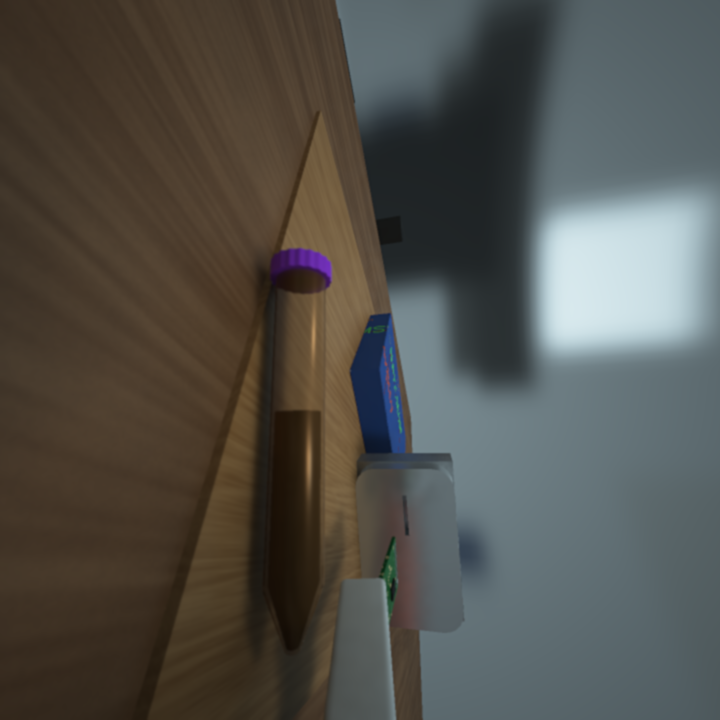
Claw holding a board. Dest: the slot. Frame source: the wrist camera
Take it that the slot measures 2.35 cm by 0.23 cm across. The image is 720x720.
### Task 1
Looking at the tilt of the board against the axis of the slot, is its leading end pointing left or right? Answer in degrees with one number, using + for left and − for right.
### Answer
-5
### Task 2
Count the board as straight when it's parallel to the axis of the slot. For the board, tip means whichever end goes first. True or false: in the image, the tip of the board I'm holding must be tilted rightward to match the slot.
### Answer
False
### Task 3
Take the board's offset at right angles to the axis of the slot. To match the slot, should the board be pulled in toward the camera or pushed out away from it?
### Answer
Pulled in
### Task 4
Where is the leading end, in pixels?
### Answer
(395, 560)
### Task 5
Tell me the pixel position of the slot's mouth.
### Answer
(405, 515)
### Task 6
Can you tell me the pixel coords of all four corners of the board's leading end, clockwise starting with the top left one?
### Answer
(392, 536), (395, 536), (398, 585), (394, 584)
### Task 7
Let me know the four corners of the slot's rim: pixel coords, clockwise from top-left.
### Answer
(402, 495), (406, 495), (409, 535), (405, 535)
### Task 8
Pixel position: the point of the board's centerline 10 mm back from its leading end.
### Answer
(391, 575)
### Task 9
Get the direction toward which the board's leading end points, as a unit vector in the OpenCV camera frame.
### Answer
[0.29, -0.01, 0.96]
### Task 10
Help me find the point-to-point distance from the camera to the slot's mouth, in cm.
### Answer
19.9 cm
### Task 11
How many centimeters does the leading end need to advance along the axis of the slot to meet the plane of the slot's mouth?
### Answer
3.7 cm
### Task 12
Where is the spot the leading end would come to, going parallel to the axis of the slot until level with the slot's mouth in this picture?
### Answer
(400, 518)
